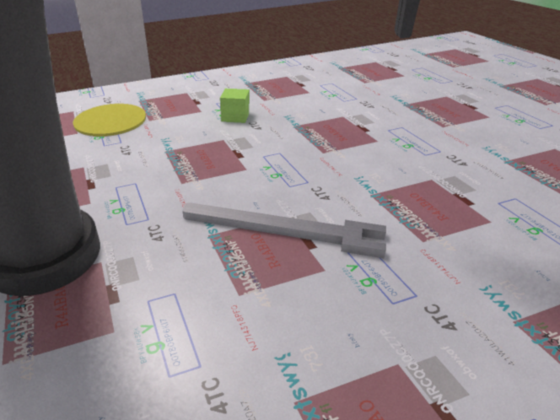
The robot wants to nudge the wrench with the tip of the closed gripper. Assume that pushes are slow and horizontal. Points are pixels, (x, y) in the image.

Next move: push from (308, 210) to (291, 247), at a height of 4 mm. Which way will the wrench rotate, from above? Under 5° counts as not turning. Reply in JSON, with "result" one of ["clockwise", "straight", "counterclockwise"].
{"result": "clockwise"}
